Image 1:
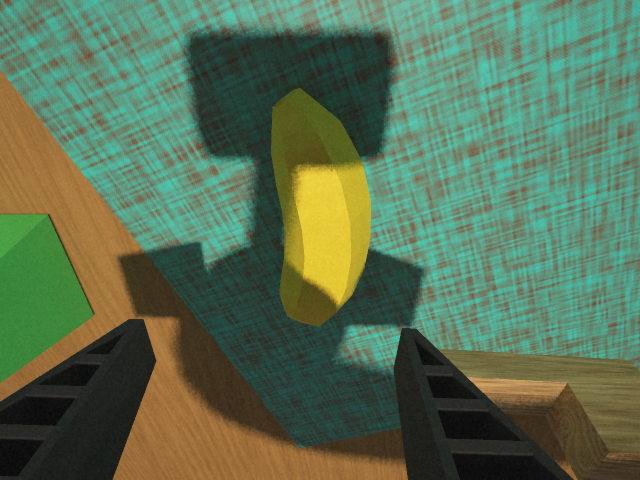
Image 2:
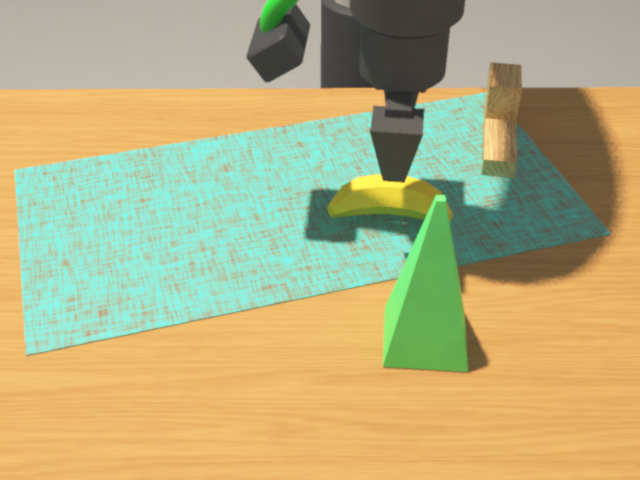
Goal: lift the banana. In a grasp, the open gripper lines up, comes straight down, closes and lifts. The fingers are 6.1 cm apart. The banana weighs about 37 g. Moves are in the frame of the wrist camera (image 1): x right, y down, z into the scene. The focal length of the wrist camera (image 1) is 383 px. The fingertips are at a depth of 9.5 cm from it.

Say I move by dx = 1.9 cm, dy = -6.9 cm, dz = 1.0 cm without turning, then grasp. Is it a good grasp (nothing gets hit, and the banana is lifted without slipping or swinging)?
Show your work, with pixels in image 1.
Open fingertips: (238, 77) and (460, 85)
Their height above the table: 1.3 cm
Way in: clear.
Between the pads: nothing. They close 0.1 cm to the side of it.
Answer: No
